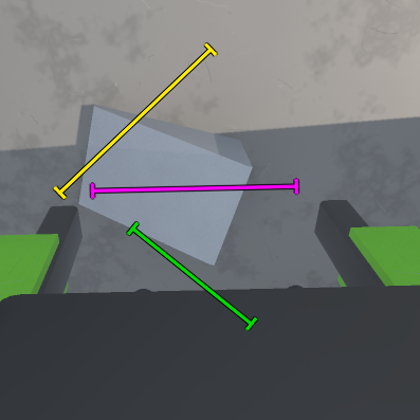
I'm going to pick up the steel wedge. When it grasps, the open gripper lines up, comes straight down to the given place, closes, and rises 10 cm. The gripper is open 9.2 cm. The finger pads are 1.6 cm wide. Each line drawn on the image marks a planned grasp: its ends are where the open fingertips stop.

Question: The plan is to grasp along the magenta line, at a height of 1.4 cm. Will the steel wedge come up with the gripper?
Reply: No.
